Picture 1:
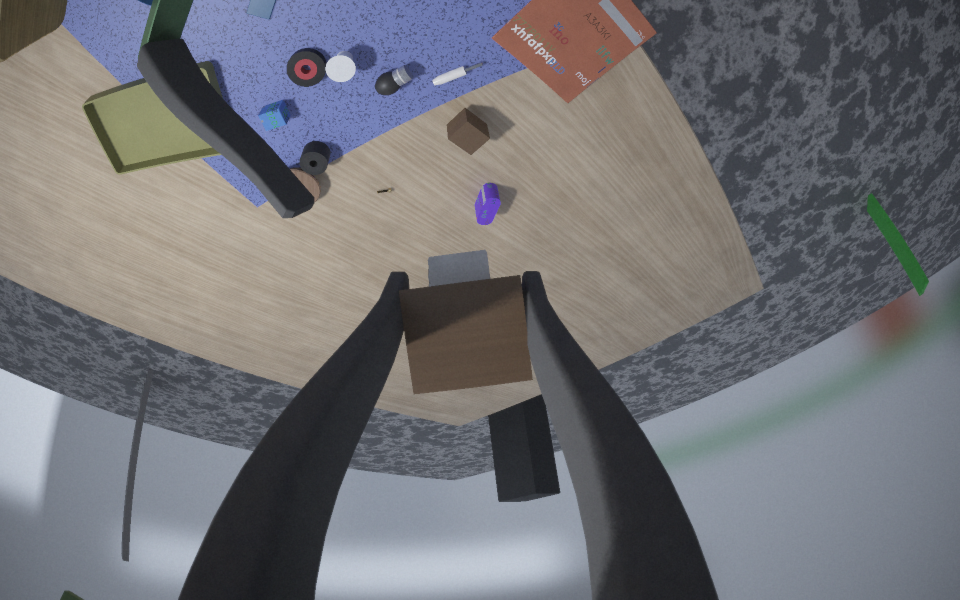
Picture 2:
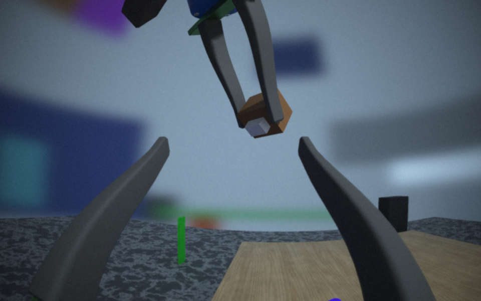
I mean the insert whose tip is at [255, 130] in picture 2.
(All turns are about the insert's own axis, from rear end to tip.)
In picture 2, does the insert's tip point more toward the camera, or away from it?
Toward
